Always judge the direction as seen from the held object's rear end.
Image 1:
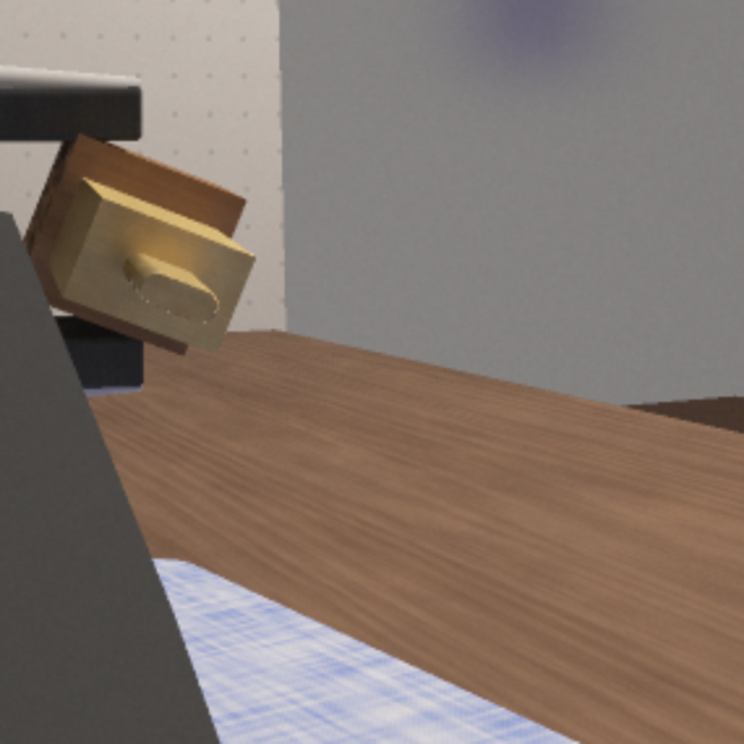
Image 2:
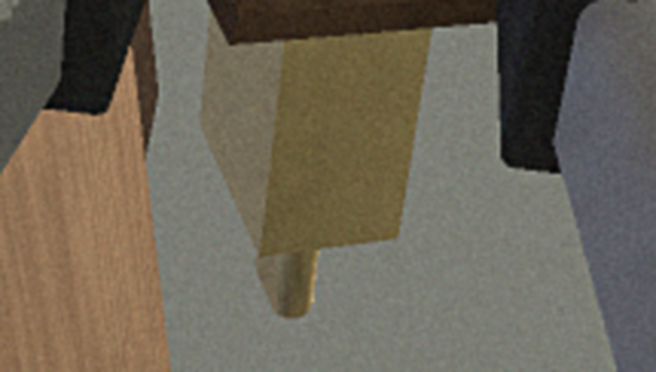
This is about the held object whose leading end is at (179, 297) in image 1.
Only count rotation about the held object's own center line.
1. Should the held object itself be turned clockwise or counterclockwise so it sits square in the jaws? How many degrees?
clockwise, 22°
